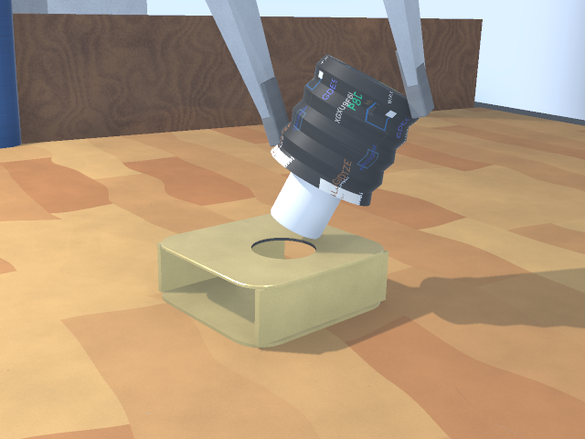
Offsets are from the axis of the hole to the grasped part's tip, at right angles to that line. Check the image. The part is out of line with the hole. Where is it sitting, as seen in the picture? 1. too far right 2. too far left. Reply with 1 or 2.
1

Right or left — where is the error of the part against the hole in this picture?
Right

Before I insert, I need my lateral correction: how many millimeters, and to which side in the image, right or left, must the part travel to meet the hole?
5.4 mm, left

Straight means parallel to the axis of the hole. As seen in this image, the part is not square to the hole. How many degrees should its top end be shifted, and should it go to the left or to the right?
26 degrees, to the left

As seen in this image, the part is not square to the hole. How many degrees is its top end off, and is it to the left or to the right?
26 degrees, to the right

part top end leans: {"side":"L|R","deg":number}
{"side":"R","deg":26}

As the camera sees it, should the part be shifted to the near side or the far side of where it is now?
the near side

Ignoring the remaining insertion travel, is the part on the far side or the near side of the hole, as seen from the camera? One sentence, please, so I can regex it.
It is on the far side.
